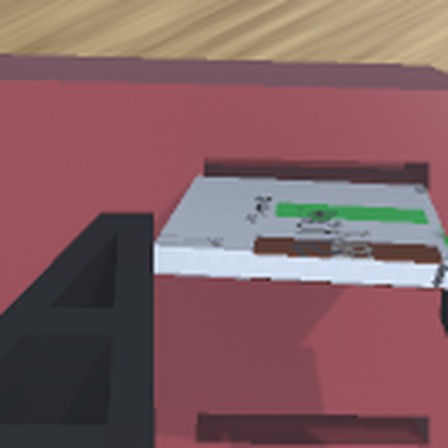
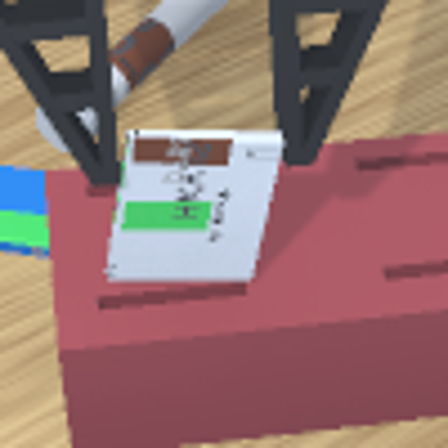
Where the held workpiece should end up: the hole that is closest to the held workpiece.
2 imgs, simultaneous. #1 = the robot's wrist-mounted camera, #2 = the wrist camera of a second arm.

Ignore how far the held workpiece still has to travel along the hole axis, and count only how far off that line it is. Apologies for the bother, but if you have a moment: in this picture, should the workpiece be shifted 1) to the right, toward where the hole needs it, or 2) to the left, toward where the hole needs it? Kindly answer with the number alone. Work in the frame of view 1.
1

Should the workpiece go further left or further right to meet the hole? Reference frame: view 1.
right

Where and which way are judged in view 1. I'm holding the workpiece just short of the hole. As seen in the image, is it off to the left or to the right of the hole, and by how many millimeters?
To the left, 1.4 mm

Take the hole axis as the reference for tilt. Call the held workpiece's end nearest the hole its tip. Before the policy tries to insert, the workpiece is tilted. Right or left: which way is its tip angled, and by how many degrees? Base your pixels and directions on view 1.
Right, 9 degrees

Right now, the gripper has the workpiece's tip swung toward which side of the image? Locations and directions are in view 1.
Right

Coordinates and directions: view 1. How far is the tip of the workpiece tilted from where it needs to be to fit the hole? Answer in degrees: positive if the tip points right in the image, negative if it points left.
+9°

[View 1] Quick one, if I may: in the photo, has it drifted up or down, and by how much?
Down, 1.1 mm

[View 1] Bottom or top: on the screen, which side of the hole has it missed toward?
bottom

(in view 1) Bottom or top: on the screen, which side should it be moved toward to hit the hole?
top
